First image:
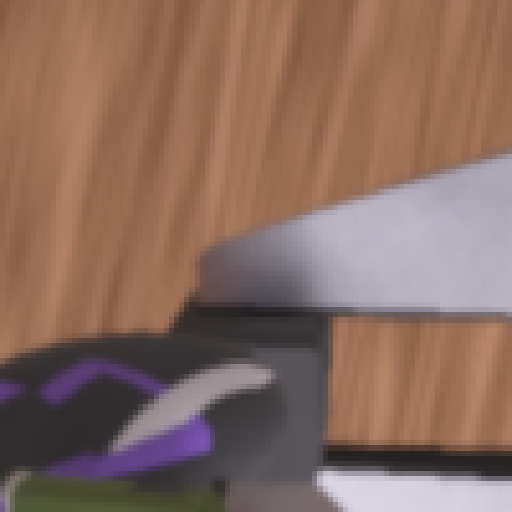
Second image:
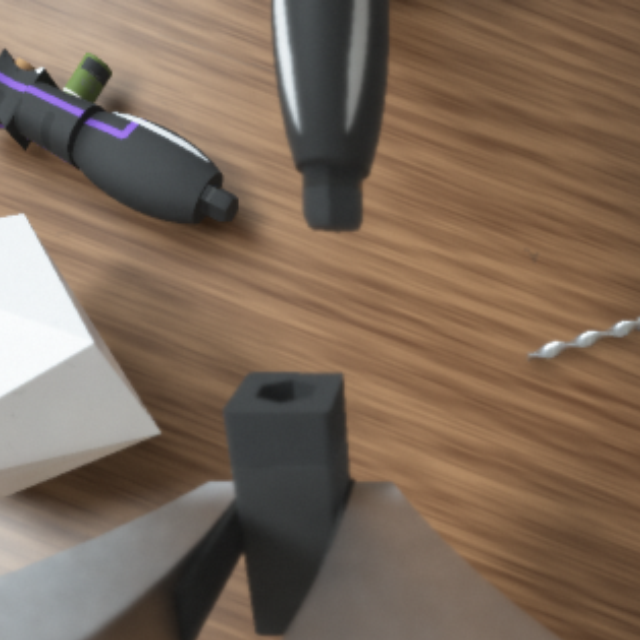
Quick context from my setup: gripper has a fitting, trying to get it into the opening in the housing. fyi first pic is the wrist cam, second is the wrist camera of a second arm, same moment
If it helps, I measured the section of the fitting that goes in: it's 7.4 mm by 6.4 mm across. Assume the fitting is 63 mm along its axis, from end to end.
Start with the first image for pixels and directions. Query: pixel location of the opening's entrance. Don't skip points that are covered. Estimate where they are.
(234, 422)

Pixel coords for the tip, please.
(231, 381)

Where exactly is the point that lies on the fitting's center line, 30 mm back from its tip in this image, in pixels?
(47, 464)

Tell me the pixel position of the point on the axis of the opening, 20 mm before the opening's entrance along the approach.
(213, 478)

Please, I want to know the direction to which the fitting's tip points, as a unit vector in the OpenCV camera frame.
[0.33, -0.21, 0.92]

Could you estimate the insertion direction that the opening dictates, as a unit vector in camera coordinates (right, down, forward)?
[0.03, -0.24, 0.97]

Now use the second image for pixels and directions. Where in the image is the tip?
(333, 228)

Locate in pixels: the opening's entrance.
(286, 391)

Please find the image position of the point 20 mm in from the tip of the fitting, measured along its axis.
(331, 42)

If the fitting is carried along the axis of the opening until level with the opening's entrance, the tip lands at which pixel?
(344, 395)

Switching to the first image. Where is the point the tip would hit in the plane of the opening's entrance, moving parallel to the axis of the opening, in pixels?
(251, 333)

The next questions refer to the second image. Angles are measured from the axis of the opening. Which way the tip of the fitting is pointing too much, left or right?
It points too much to the left.

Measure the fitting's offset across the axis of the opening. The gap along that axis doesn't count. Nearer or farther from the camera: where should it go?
farther

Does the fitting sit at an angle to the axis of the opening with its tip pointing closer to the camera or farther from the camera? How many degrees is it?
closer, 17°

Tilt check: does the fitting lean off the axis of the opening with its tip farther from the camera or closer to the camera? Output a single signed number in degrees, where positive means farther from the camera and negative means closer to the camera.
-17

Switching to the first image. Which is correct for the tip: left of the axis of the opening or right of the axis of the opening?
right

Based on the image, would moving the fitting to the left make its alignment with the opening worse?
No
